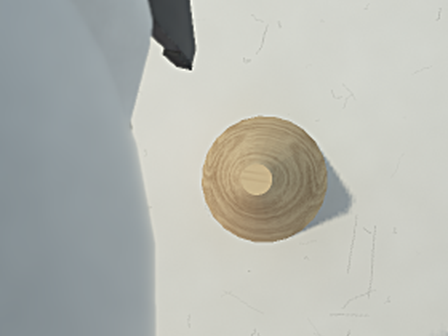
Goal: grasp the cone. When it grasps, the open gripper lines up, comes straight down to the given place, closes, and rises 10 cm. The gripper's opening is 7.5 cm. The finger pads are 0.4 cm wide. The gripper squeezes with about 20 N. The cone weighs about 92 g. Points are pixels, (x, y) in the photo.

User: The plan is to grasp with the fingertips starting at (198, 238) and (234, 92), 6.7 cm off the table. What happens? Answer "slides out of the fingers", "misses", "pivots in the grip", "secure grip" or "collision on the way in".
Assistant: misses
